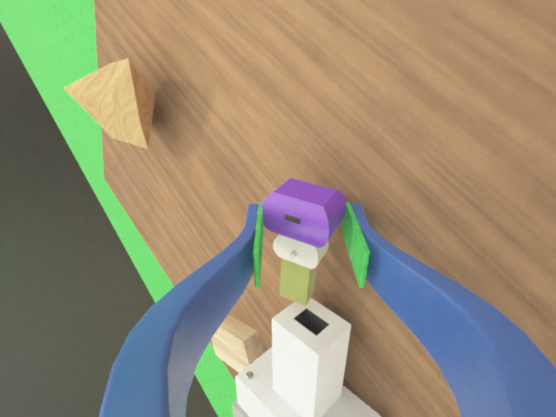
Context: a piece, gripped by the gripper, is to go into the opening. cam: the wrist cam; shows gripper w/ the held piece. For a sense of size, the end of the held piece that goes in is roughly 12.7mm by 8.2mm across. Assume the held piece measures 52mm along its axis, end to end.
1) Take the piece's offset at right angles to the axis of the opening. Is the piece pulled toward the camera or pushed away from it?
pushed
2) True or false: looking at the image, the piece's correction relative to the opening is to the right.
True
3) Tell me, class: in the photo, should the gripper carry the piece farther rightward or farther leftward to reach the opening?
It should carry it farther rightward.
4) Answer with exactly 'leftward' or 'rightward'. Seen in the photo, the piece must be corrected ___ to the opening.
rightward
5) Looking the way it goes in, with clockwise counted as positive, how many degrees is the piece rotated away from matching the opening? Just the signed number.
-17
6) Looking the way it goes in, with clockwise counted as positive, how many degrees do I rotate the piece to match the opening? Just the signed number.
+17
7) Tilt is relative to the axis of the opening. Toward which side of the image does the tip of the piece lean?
Left
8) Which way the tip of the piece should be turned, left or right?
It should be turned to the right.
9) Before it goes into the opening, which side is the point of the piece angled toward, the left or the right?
It's angled toward the left.
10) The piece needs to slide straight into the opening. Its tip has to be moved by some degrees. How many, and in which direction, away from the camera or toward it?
2 degrees, toward the camera.
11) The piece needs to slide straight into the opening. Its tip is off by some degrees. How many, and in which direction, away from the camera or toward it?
2 degrees, away from the camera.
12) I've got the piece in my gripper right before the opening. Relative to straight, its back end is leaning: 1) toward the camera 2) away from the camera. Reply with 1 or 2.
1
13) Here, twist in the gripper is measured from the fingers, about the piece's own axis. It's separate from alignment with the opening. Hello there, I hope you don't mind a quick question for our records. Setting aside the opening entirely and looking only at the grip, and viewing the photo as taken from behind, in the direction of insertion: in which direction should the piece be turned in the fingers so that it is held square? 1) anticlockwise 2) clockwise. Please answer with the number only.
1
